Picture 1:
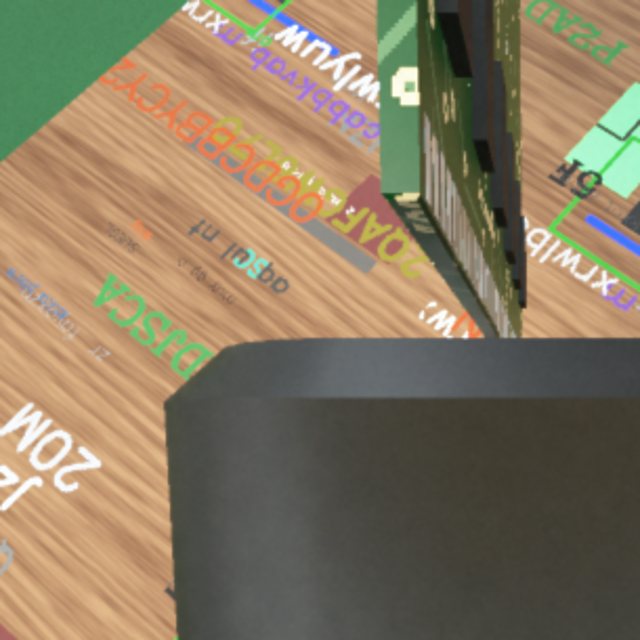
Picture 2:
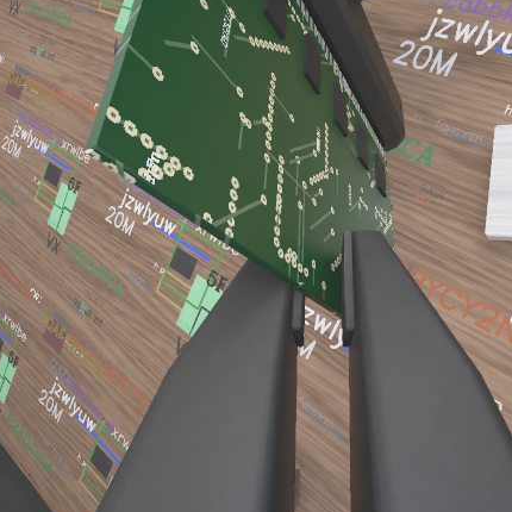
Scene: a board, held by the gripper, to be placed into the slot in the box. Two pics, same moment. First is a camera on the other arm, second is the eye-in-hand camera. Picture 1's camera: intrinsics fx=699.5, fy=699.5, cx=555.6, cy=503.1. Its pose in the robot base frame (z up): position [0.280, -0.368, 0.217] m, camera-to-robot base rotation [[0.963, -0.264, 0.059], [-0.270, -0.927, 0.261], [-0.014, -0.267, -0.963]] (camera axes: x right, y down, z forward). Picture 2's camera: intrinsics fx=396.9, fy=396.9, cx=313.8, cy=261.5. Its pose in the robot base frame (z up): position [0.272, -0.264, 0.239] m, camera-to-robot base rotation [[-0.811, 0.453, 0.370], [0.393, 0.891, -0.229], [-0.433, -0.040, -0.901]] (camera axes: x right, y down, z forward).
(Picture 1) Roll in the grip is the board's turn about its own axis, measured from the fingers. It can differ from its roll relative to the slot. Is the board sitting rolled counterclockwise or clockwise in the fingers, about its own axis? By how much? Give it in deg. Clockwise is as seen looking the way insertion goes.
27 degrees counterclockwise

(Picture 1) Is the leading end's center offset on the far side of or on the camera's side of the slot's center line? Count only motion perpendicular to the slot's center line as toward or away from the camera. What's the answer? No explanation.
Camera's side

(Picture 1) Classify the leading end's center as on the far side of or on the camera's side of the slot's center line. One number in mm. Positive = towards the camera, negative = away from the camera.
2.0
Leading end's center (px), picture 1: (494, 341)
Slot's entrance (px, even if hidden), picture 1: (507, 405)
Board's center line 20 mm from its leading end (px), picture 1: (492, 139)
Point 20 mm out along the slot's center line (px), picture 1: (506, 212)
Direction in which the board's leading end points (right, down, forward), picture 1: [0.00, 1.00, 0.10]
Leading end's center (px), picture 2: (324, 47)
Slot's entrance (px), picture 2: (323, 39)
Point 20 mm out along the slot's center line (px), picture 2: (323, 94)
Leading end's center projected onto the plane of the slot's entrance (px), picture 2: (324, 30)
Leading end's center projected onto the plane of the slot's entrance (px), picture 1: (495, 404)
